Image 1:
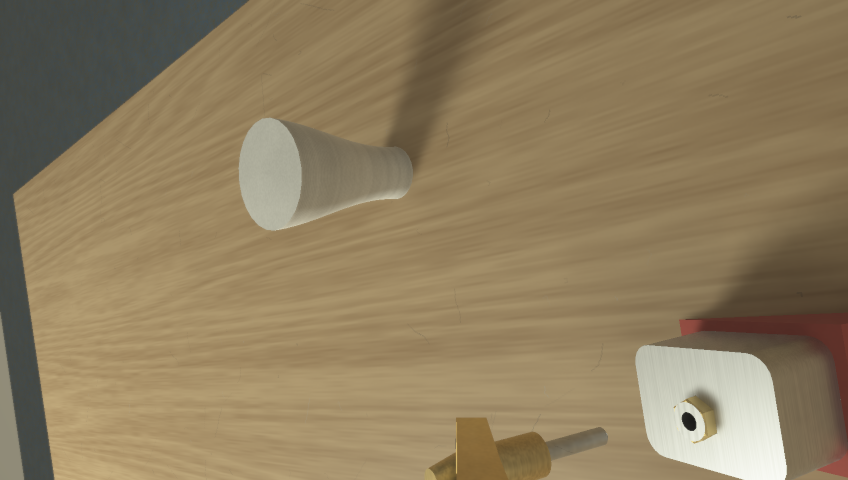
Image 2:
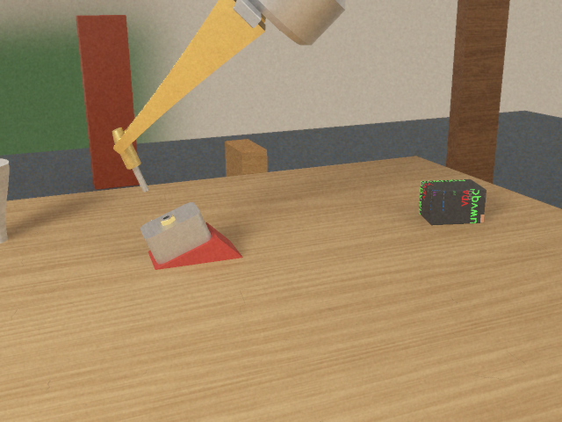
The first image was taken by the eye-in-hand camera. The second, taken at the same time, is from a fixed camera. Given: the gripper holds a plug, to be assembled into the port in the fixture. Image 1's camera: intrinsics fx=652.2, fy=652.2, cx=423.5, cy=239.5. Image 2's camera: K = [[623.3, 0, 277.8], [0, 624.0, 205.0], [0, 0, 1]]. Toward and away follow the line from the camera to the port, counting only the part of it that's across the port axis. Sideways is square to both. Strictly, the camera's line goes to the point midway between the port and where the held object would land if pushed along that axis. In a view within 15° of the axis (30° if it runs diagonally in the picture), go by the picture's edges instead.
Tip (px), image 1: (603, 435)
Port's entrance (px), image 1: (689, 421)
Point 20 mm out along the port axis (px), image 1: (622, 443)
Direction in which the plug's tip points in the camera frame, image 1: [0.90, -0.09, 0.43]
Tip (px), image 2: (146, 190)
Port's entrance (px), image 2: (166, 217)
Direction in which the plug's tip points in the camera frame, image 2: [0.35, 0.87, 0.36]
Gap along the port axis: 22 mm
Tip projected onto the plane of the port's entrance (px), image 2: (160, 219)
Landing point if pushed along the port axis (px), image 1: (675, 412)
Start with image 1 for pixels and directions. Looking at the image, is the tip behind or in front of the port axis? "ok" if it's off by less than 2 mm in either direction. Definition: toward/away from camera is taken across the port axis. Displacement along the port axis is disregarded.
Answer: Behind
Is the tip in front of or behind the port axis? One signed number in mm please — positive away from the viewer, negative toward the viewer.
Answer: 3
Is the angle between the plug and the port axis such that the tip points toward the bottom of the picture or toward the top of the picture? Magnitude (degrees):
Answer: 1° down
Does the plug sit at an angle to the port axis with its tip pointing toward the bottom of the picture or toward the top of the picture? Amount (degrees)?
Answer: 1° down
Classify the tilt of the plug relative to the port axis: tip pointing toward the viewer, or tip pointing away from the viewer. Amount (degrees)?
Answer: 1° away
